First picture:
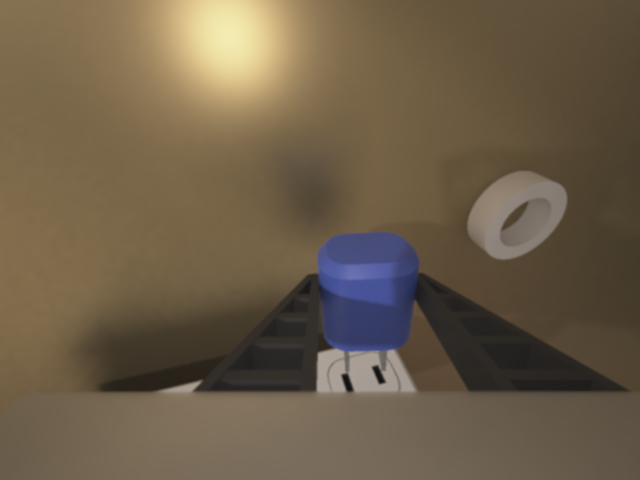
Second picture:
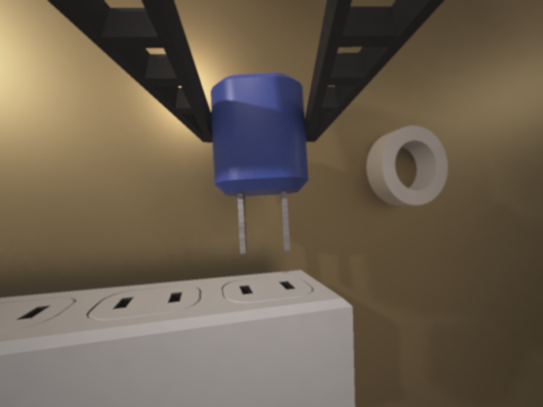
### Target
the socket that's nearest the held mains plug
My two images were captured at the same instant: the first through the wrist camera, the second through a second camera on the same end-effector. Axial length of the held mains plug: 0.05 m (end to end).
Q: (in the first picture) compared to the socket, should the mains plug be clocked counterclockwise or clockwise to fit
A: counterclockwise
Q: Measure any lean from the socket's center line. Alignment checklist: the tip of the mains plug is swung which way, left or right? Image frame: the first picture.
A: right
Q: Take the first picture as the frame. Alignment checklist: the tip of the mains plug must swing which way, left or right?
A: left
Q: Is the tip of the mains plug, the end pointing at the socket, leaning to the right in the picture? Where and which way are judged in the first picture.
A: Yes
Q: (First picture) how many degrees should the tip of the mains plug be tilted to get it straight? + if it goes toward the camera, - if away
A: -3.3°
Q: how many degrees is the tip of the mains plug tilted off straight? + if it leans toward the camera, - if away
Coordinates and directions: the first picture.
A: +3.3°
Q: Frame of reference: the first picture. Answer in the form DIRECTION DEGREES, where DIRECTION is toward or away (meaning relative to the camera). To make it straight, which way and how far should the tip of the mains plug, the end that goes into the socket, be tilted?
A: away 3.3
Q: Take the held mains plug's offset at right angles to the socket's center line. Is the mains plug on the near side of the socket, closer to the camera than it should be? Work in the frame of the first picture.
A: Yes
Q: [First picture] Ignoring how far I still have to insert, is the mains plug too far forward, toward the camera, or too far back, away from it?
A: It's too far forward.
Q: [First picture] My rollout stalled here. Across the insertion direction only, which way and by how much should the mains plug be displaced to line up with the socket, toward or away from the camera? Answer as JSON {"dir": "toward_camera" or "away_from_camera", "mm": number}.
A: {"dir": "away_from_camera", "mm": 1}
